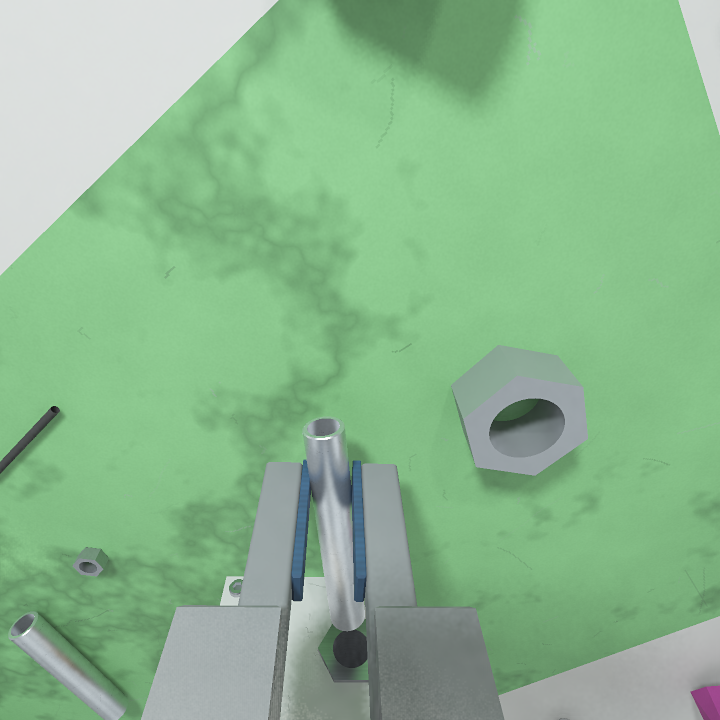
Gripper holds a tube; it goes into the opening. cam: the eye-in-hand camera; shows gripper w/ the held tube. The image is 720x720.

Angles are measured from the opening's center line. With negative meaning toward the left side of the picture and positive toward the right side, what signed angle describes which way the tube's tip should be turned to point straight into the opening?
-8°
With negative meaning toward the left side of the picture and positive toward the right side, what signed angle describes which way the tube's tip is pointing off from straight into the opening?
+8°
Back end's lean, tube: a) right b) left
b
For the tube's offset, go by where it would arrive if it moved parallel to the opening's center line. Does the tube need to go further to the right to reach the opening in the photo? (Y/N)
Y
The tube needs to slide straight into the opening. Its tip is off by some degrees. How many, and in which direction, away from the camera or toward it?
6 degrees, toward the camera.
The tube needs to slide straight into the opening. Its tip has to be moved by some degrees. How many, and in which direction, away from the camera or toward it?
6 degrees, away from the camera.
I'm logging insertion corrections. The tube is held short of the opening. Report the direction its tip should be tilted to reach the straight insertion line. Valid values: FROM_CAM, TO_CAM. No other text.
FROM_CAM
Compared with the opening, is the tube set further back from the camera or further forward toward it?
Further back
